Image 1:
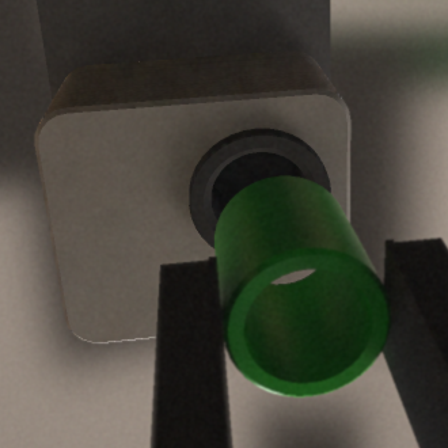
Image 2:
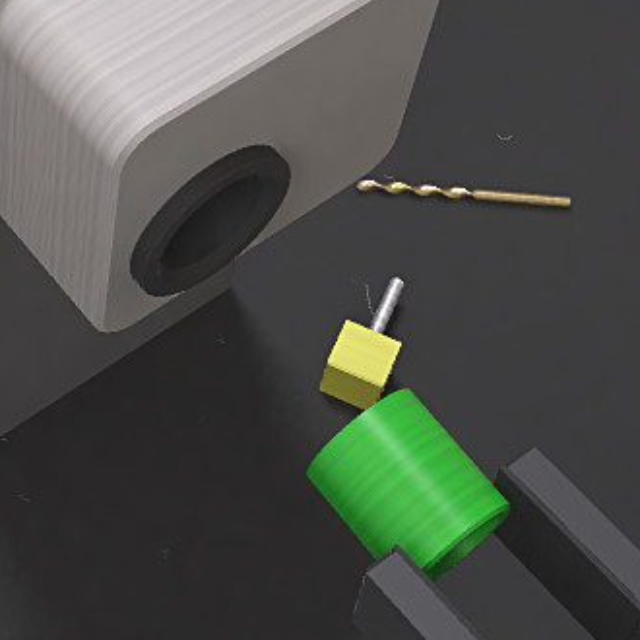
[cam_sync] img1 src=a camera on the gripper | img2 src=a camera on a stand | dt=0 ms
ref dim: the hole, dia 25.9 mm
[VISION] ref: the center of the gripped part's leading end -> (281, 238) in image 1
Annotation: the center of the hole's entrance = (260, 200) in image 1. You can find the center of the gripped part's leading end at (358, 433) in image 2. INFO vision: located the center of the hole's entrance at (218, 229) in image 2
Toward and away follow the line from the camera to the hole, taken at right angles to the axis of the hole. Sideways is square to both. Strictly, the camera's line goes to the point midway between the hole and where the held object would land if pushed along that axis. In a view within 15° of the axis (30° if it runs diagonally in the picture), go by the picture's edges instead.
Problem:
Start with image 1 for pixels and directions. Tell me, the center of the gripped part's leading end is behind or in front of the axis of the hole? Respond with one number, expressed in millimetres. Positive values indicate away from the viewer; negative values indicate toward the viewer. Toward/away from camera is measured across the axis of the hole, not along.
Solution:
-15.0
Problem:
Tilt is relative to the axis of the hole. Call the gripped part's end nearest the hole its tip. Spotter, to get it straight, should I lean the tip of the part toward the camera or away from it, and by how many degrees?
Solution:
Toward the camera, 4°
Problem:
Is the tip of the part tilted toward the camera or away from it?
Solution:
away
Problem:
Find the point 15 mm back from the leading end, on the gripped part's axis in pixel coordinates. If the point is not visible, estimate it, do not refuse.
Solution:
(294, 280)
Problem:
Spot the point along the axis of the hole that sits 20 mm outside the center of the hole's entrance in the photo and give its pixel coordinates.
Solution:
(270, 240)
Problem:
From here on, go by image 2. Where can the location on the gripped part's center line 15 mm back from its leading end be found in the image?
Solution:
(411, 494)
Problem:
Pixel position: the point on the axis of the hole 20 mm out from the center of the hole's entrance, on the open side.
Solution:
(284, 302)
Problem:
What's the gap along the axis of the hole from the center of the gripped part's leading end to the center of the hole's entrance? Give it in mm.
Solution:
44.5 mm
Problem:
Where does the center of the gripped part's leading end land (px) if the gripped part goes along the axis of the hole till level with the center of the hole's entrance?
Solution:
(211, 269)
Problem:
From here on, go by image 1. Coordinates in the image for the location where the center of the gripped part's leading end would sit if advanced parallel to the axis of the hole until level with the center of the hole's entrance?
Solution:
(257, 147)
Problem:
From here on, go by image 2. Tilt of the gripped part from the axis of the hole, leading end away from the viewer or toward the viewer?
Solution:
toward
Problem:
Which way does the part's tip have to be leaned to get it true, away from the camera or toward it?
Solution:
Away
